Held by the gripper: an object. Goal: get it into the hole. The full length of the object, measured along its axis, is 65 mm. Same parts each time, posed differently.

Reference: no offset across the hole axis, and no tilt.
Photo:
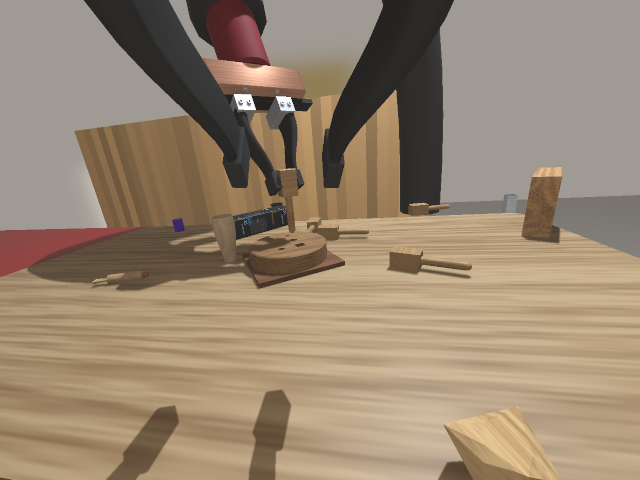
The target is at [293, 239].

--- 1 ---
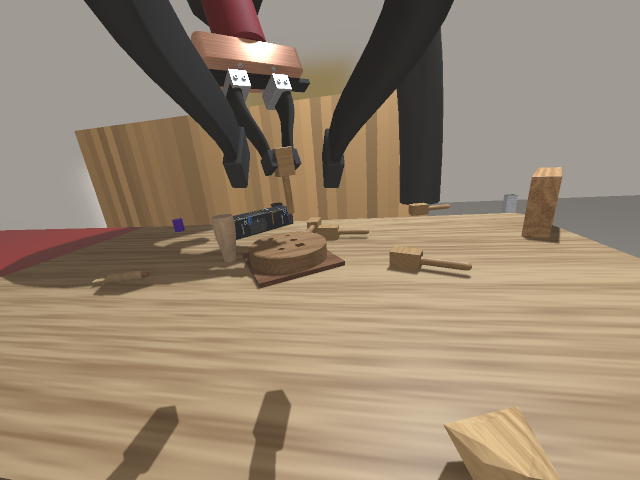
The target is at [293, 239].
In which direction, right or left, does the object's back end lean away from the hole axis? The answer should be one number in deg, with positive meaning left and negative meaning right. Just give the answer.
3

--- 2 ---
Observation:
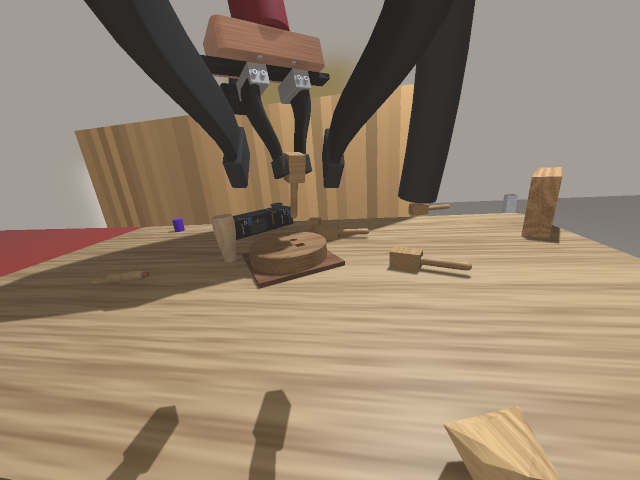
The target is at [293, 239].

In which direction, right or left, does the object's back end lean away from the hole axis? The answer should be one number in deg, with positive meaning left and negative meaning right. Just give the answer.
-6

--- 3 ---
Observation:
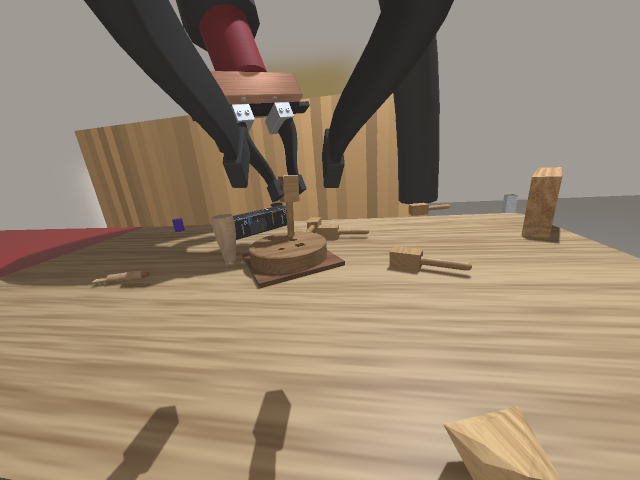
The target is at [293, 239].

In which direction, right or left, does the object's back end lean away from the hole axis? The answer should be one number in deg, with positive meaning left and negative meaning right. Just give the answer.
-4

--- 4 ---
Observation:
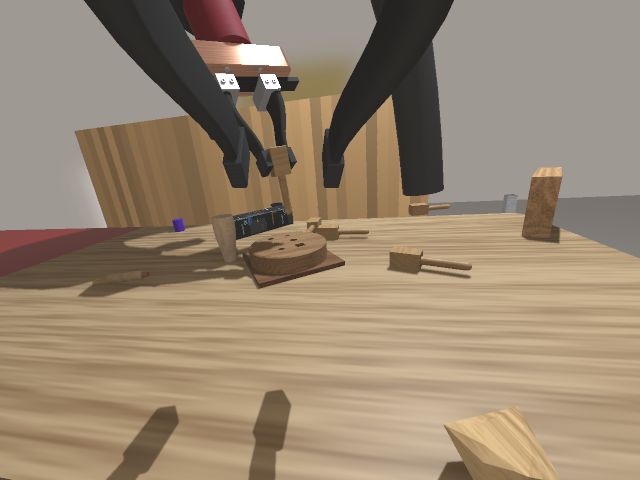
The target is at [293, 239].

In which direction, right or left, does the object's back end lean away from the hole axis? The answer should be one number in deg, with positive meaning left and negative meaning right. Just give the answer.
5

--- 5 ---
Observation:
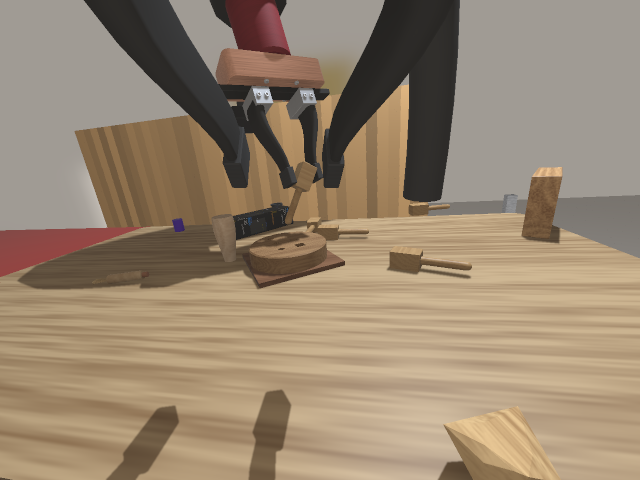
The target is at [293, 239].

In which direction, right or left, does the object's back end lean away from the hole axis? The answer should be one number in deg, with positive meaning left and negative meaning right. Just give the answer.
-26

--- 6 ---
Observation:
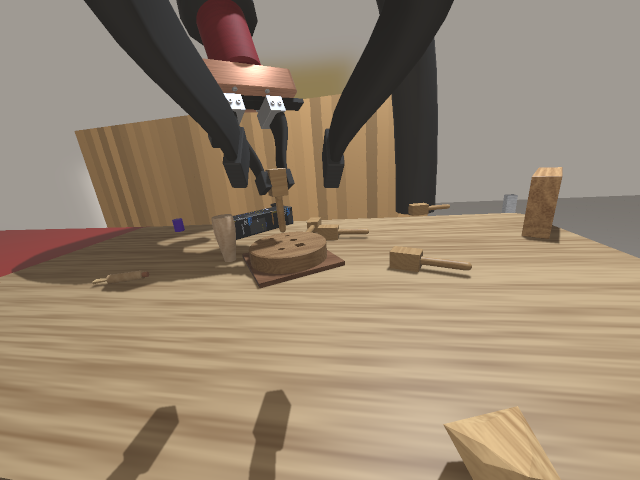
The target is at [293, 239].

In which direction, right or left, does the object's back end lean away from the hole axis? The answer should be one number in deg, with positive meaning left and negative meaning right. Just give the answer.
0

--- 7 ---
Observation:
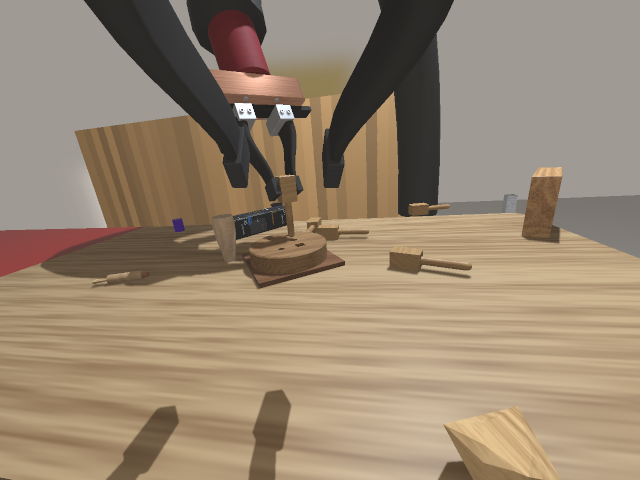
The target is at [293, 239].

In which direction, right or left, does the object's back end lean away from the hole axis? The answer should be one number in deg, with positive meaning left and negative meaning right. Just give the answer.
0
